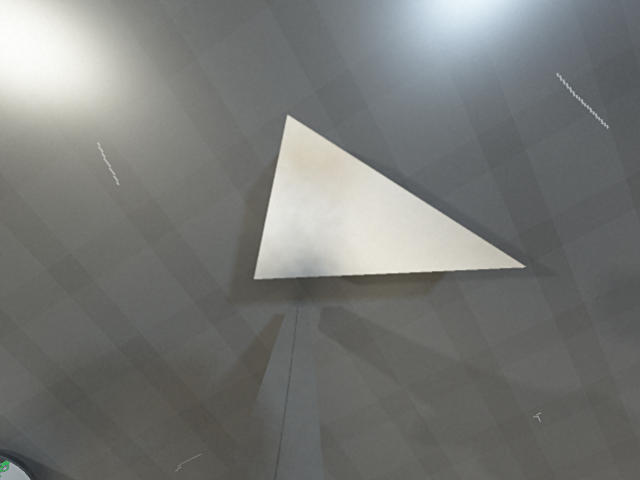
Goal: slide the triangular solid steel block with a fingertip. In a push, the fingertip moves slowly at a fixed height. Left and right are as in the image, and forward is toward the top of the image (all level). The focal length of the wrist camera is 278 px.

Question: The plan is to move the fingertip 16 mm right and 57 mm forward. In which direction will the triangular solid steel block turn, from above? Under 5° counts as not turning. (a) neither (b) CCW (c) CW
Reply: c

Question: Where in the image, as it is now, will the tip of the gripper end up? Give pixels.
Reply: [333, 195]

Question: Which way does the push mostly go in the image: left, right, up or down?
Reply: up
